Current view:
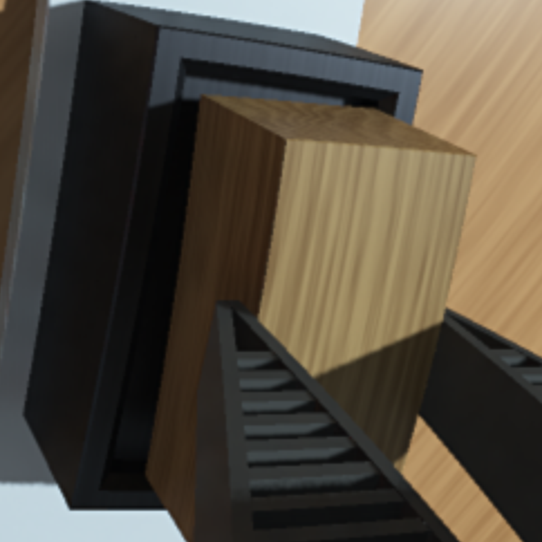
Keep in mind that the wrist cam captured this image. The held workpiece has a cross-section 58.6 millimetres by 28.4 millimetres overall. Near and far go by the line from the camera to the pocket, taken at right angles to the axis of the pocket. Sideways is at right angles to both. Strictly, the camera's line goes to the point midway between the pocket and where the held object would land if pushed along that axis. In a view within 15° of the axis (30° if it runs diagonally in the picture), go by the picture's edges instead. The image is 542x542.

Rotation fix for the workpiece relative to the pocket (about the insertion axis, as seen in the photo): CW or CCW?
CW
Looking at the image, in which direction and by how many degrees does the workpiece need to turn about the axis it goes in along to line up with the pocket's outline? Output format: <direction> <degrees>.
clockwise 3.2
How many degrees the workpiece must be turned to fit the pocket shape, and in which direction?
3.2° clockwise
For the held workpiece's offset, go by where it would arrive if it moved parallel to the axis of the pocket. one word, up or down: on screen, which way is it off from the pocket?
up
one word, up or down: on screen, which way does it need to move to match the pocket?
down
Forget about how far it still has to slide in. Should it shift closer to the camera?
Yes
